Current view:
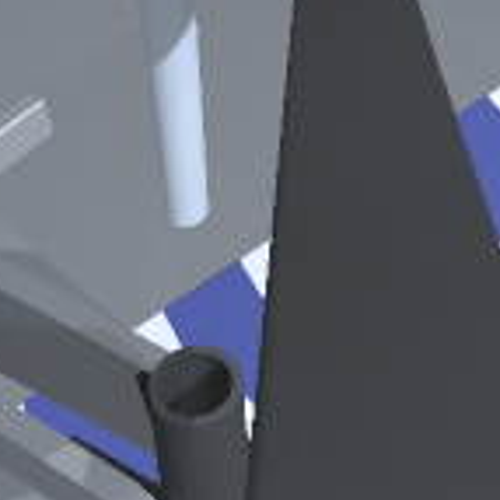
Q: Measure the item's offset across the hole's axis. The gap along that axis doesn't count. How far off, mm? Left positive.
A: -1 mm
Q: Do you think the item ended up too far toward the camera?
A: No
